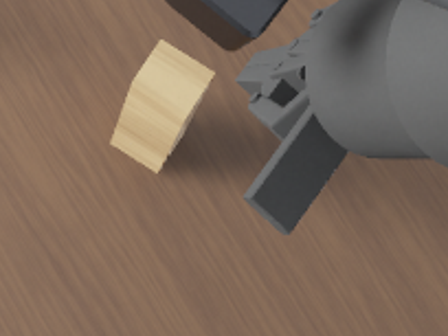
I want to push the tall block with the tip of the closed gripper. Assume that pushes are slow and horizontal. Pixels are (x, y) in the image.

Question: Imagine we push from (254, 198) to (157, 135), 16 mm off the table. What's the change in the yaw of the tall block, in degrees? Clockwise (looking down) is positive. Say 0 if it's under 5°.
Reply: 0
